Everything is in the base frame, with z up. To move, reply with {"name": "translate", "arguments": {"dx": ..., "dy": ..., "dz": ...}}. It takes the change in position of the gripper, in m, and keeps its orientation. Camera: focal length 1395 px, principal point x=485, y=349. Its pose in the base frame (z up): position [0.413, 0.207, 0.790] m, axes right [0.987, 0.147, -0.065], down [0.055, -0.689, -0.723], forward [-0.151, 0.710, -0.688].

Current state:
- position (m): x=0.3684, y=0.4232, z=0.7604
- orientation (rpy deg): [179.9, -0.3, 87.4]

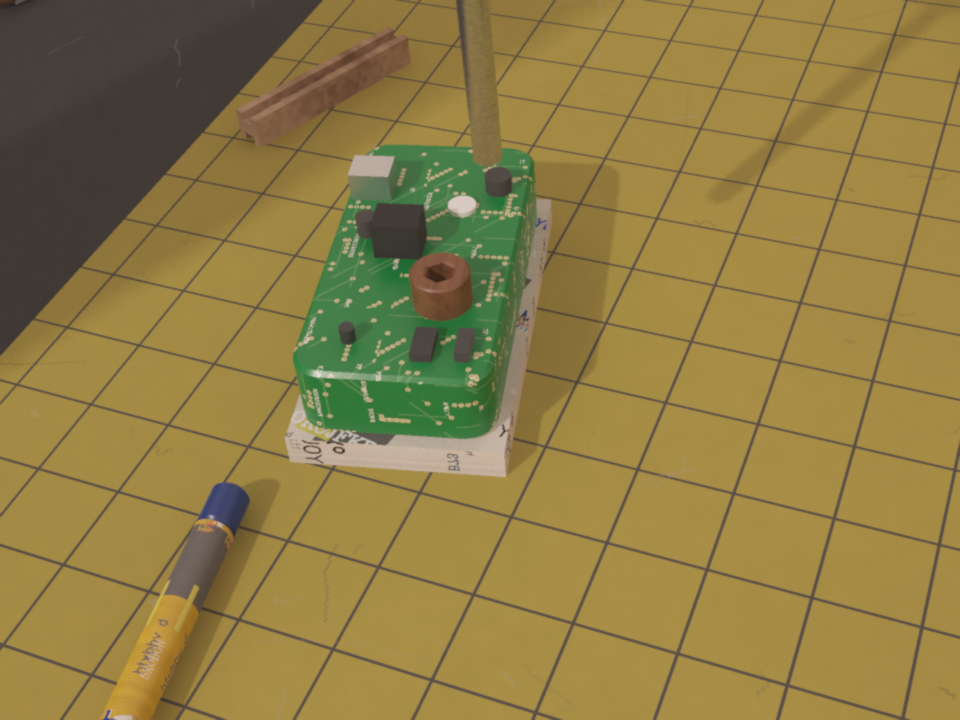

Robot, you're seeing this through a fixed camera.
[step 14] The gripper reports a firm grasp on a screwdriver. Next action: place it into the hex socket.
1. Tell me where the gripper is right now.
x=0.3684, y=0.4232, z=0.7604
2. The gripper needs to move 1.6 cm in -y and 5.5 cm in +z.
{"name": "translate", "arguments": {"dx": 0.0000, "dy": -0.0160, "dz": 0.0550}}
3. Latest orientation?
[179.9, -0.3, 87.4]
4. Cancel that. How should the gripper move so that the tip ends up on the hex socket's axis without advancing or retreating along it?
{"name": "translate", "arguments": {"dx": -0.0110, "dy": -0.0041, "dz": 0.0000}}
